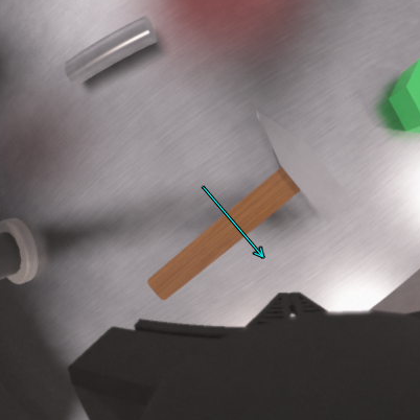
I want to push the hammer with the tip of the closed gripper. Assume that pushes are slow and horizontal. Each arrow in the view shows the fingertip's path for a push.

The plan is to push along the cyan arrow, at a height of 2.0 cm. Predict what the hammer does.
It slides, and turns counterclockwise by about 35° (seen from above).
